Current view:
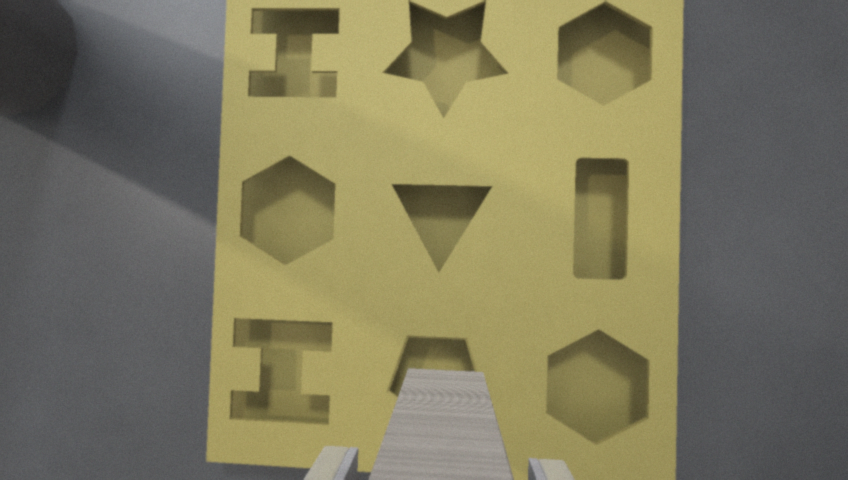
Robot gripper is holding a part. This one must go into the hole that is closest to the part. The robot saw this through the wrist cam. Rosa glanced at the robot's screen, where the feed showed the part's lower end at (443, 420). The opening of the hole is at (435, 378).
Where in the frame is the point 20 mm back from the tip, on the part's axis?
(442, 450)
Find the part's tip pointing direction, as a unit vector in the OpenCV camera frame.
[0.06, 0.03, 1.00]
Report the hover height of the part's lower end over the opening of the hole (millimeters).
41.4
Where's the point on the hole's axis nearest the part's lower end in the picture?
(431, 417)
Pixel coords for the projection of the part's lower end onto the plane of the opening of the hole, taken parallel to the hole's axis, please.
(445, 380)
